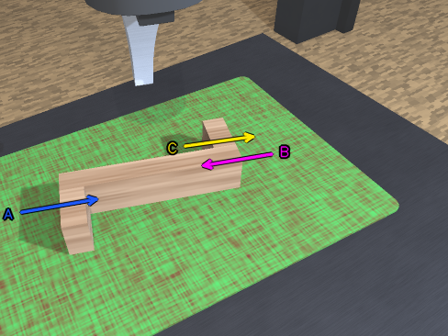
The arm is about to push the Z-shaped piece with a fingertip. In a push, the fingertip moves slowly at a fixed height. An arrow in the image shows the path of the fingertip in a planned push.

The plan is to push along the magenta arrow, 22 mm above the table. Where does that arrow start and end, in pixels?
From [271, 154] to [203, 165]

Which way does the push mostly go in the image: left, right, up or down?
left

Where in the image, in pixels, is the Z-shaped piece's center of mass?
[152, 180]

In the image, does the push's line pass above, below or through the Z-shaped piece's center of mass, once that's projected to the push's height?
Through it

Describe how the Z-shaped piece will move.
It slides along with almost no turn.
